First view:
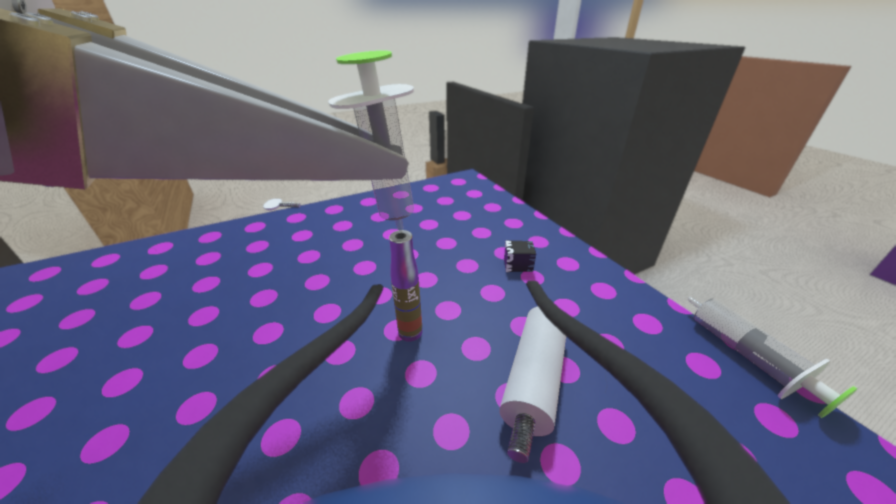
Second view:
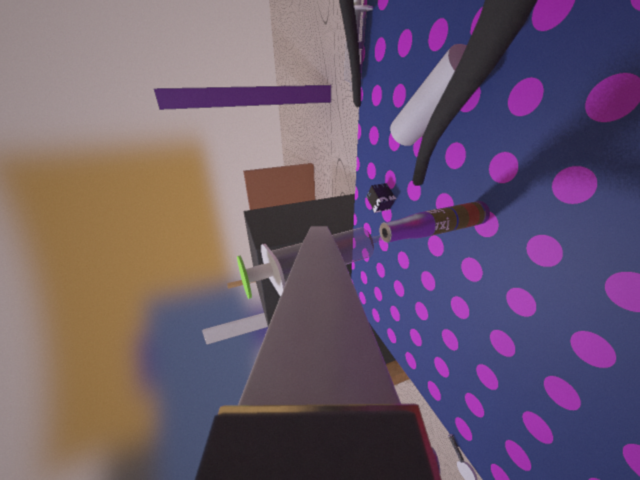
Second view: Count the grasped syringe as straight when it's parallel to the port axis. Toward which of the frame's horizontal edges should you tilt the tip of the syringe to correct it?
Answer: Toward the bottom edge
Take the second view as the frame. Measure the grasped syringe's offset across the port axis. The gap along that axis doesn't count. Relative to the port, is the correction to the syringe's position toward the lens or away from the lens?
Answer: Toward the lens
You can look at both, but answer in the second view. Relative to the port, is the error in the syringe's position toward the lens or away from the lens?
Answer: Away from the lens
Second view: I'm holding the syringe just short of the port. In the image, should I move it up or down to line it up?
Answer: up
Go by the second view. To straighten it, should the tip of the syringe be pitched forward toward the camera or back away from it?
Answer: The tip should be pitched forward toward the camera.
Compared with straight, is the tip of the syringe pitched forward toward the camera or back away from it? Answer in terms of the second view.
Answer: The tip is pitched back away from the camera.
